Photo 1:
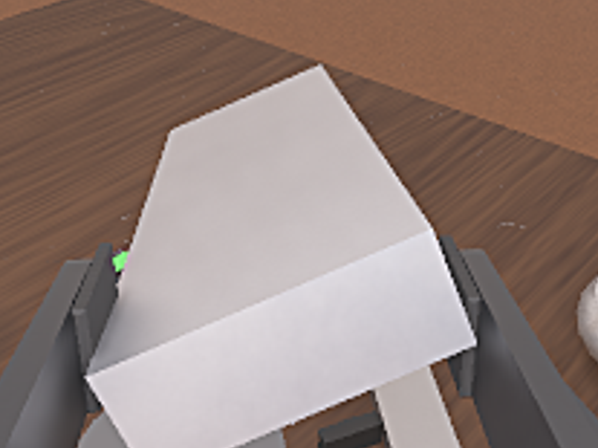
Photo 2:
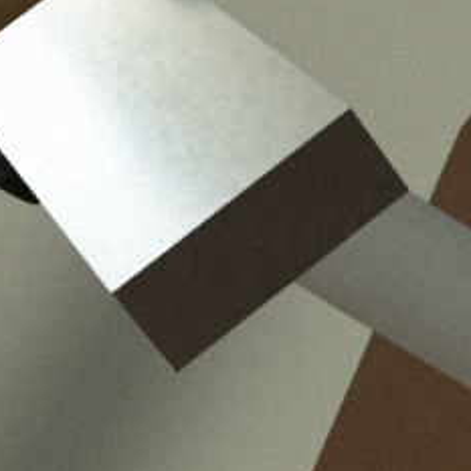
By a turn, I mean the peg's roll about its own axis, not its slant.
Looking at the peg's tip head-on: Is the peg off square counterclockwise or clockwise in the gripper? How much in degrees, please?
22 deg clockwise
